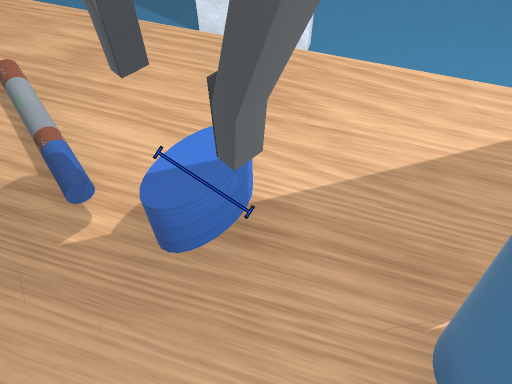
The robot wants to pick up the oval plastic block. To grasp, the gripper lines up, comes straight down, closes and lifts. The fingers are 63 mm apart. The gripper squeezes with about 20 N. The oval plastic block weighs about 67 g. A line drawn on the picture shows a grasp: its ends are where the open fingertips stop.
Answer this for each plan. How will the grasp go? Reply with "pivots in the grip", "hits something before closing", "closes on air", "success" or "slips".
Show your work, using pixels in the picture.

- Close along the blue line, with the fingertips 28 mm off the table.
Open fingertips: [158, 152] and [249, 212]
Way in: clear.
The fingers overlap it by 13 mm from their tips.
Width at the pads: 34 mm
Once gripped, the pads press on it head-on.
Weight: about 67 g
Center of mass: [203, 187], 1 mm horizontally from the middle of where it's gripped
The pads can hold that.
Answer: success
